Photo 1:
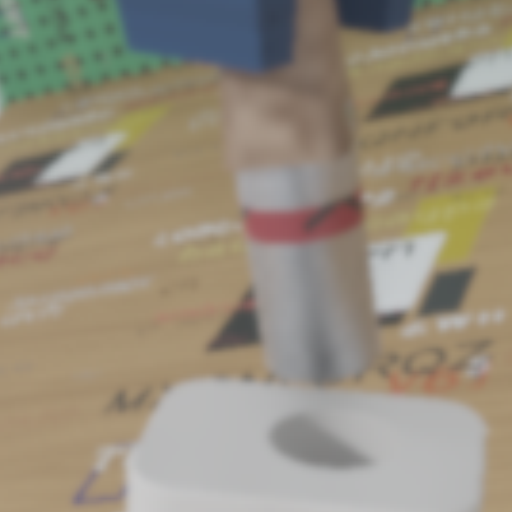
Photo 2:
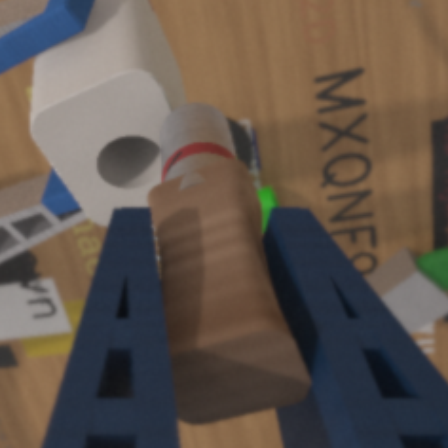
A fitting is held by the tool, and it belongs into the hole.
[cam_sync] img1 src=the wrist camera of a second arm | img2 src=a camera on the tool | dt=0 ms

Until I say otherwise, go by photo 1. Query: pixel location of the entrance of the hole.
(334, 438)

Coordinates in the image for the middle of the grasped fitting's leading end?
(324, 359)

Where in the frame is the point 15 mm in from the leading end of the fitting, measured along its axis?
(302, 205)

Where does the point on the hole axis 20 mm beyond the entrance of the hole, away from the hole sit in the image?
(347, 215)

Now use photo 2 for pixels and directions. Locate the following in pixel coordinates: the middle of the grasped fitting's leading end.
(194, 133)

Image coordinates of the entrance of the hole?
(130, 163)

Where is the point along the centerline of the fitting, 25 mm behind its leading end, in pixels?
(207, 224)

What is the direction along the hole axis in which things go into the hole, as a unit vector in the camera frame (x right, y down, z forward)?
[-0.02, -0.74, 0.67]

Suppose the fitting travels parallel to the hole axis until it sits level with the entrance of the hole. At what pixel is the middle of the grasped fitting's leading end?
(192, 125)

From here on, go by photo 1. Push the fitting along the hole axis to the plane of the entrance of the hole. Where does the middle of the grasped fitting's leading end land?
(323, 379)

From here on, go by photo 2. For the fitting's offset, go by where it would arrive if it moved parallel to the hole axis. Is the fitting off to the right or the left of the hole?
It's off to the right.

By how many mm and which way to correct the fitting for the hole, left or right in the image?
11 mm left

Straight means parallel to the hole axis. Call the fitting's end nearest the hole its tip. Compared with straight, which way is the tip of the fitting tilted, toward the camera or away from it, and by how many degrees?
Away from the camera, 10°

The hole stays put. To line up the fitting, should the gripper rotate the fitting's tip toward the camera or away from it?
Rotate the tip 10° toward the camera.

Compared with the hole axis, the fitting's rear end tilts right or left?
left

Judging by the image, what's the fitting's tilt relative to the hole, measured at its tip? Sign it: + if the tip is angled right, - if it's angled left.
3°

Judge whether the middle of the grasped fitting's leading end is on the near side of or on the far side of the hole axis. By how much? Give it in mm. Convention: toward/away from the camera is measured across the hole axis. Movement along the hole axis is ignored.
near side, 5 mm

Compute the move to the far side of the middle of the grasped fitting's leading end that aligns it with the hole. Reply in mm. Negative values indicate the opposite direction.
5

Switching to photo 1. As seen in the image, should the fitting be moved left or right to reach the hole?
Right
